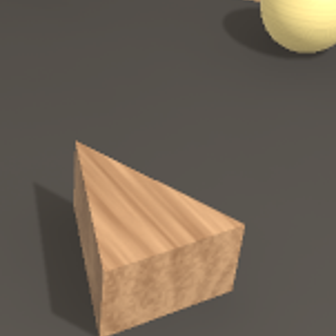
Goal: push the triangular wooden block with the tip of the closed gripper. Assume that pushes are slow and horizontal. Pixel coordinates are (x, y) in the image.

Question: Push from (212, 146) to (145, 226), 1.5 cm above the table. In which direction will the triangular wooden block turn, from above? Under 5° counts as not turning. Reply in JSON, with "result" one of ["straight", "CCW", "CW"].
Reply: {"result": "straight"}
